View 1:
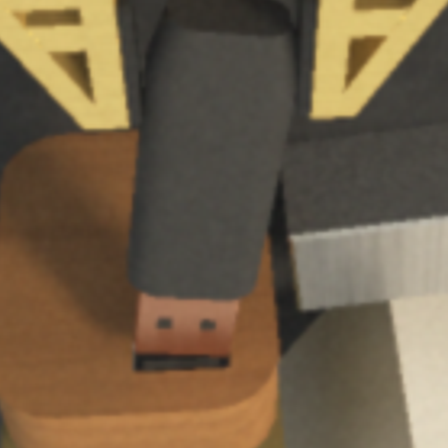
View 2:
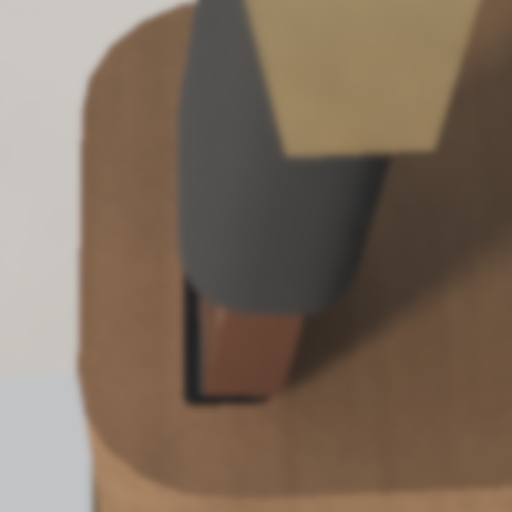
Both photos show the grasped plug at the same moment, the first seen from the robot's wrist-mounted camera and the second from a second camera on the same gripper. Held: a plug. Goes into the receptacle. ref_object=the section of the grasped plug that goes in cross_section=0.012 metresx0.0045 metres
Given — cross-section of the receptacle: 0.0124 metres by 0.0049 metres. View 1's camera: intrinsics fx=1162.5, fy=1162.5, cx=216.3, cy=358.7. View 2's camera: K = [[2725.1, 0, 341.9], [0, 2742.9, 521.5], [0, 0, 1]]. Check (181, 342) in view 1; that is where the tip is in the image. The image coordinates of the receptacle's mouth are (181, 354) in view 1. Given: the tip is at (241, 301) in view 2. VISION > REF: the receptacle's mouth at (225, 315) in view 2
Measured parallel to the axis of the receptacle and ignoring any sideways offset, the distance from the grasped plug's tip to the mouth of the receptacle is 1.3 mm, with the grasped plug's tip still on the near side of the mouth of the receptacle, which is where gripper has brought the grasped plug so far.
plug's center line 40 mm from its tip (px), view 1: (220, 73)
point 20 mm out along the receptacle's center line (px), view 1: (173, 257)
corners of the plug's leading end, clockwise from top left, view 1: (133, 327), (226, 331), (229, 357), (133, 353)
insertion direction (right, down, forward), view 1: [0.02, 0.54, 0.84]
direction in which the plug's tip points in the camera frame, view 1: [-0.12, 0.67, 0.73]
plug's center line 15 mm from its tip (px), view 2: (273, 160)
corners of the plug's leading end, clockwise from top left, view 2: (200, 207), (278, 210), (283, 399), (202, 396)
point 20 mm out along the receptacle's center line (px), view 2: (203, 75)
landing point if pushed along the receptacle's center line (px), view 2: (242, 316)
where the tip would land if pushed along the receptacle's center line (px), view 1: (181, 348)

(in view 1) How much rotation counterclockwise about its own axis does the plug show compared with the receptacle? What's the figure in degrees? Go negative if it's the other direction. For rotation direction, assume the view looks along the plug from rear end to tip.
0

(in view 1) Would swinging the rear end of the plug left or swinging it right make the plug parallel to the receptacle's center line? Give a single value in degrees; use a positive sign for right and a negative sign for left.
-9

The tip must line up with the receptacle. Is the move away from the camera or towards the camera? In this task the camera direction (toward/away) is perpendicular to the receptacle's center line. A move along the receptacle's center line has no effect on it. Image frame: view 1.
towards

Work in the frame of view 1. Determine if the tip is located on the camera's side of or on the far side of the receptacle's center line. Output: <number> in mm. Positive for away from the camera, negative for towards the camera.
+0.9

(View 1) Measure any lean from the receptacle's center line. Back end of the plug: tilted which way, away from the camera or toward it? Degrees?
Away from the camera, 9°
